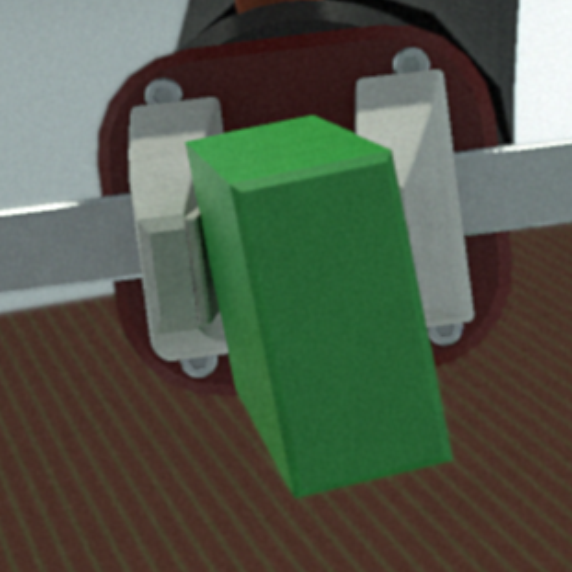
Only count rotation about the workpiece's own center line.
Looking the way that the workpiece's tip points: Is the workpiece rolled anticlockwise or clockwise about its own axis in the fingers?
Clockwise

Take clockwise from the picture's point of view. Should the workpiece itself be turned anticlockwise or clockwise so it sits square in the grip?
Clockwise

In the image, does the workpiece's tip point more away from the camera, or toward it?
Toward
